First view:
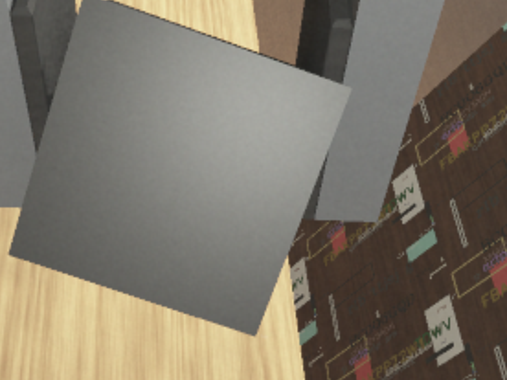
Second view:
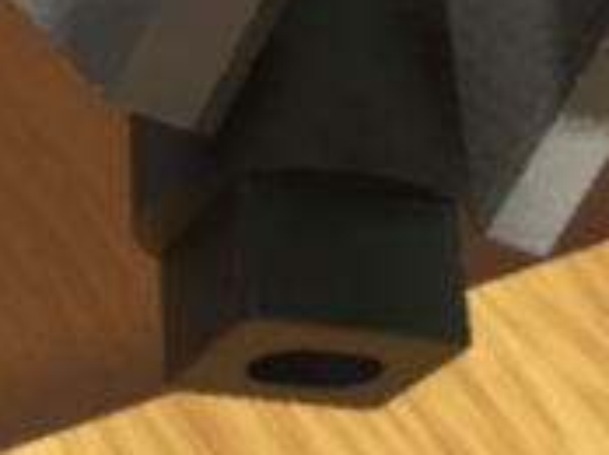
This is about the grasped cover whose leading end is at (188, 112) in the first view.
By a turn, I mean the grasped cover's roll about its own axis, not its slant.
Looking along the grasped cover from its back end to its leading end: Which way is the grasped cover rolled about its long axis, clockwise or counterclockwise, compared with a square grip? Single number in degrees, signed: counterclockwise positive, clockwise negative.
-17
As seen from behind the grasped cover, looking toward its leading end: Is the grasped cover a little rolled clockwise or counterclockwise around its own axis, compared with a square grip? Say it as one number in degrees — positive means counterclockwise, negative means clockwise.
-17
